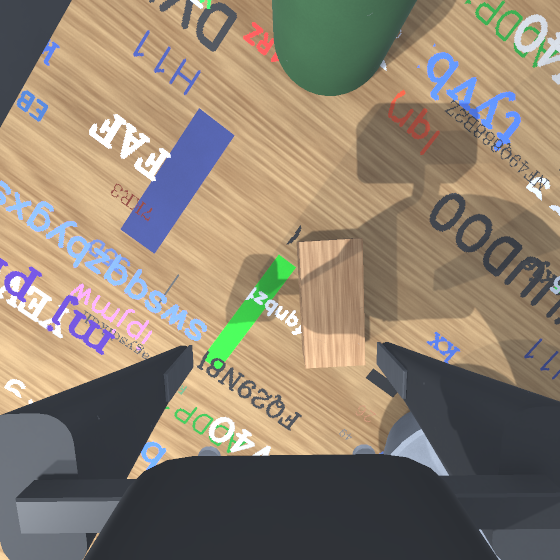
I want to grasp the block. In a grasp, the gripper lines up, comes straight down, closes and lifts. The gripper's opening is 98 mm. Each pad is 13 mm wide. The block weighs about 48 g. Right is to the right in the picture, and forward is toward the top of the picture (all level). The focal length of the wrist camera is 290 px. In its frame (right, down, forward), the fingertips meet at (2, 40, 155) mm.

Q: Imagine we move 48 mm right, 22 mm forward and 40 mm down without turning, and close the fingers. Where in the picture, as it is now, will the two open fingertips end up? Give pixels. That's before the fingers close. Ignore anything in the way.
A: (282, 300) and (432, 297)

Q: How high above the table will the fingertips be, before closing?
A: 8 mm

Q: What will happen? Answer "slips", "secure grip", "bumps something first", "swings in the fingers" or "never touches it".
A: secure grip

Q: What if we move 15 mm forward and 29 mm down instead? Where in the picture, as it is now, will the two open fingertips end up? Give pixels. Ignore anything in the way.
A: (206, 314) and (362, 312)

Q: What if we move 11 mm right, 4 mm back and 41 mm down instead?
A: (227, 338) and (372, 335)

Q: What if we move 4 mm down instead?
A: (195, 352) and (373, 349)

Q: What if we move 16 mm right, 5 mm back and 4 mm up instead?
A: (221, 368) and (409, 365)
